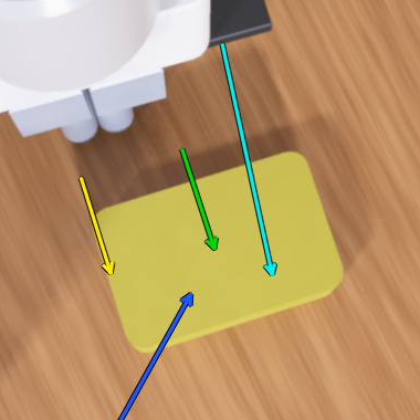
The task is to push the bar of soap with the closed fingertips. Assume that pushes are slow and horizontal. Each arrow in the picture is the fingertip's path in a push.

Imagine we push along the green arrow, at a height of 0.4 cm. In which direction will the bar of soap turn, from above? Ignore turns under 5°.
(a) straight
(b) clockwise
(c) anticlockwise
a
